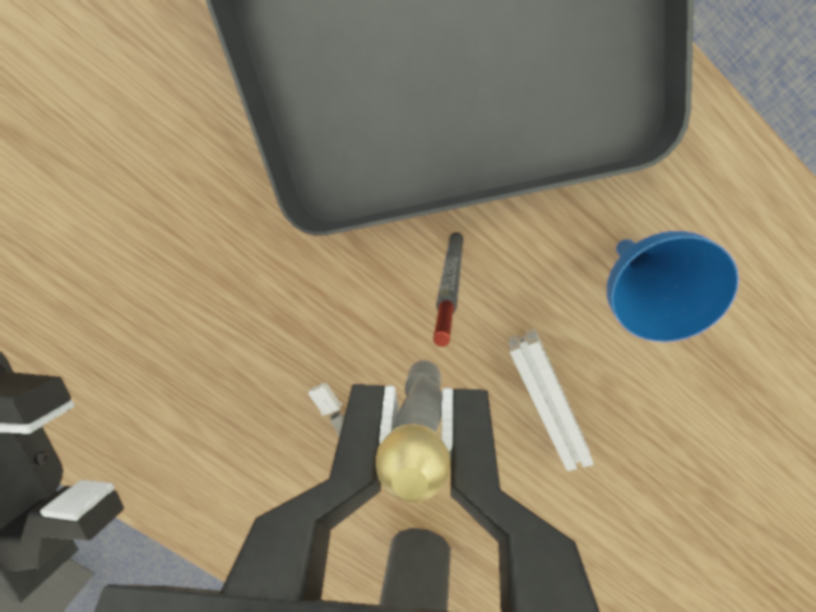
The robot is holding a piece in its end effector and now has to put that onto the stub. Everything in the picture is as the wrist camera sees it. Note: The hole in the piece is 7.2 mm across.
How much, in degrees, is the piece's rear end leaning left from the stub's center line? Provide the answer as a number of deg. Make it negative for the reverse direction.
-2

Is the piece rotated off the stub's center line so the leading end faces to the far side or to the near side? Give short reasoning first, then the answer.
Leading end at [424, 375]
50 mm back along its center line: [413, 461]
If it were straight, that would be at [399, 506]
The difference has a component of 40.8 px to the near side
At about 3.33 px/mm, that's 40.8 / 3.33 = 12.3 mm
Its rear end leans asin(12.3 / 50) = 14° that way, so its leading end points to the far side
Answer: far side
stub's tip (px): [441, 340]
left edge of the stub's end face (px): [433, 338]
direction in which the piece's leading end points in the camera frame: [0.09, -0.20, 0.98]
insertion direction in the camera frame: [0.14, -0.42, 0.89]

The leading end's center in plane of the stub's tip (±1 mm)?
no
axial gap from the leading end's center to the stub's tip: 24.5 mm
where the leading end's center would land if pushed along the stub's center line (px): [431, 338]
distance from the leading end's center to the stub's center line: 3.8 mm
